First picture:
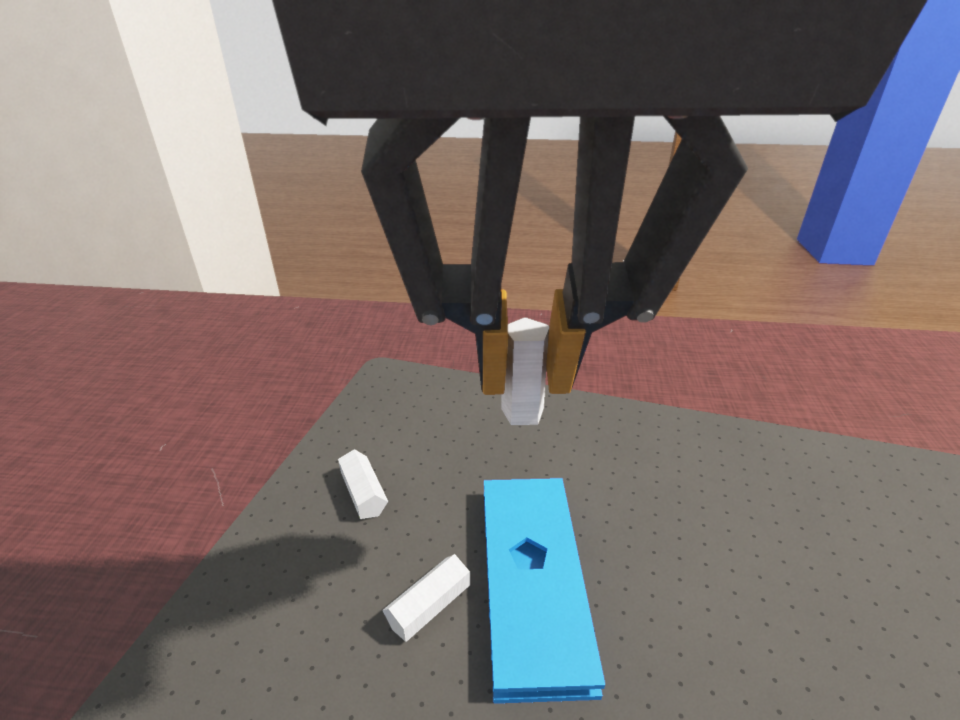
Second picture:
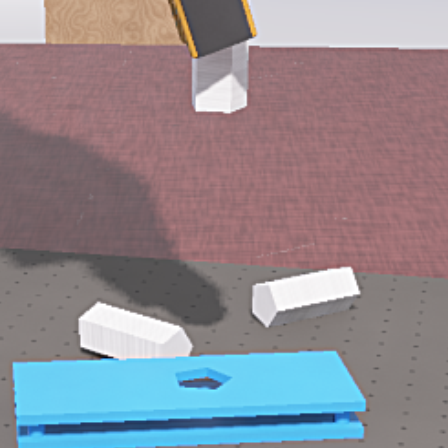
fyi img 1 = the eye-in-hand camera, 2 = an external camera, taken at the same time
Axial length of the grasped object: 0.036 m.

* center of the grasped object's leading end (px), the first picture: x=522, y=412
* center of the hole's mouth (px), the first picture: x=528, y=554
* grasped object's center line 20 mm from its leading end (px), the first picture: x=525, y=368
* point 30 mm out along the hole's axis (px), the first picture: x=532, y=509
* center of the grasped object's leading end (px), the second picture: x=217, y=106
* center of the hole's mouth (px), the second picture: x=201, y=378
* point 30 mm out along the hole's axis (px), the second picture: x=203, y=283
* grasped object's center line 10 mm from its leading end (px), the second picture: x=218, y=69
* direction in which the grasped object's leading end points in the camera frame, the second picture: [-0.01, 0.89, 0.46]
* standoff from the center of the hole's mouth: 79.5 mm
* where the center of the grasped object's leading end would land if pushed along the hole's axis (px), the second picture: x=211, y=371
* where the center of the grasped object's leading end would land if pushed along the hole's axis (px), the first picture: x=515, y=547
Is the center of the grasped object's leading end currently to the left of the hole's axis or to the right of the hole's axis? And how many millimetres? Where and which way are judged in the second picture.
right, 2.9 mm
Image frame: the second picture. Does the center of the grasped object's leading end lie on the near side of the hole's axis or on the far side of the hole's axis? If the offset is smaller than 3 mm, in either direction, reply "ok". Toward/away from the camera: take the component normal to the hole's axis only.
far side
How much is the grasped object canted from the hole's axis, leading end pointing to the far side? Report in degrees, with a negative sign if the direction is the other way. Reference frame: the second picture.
0
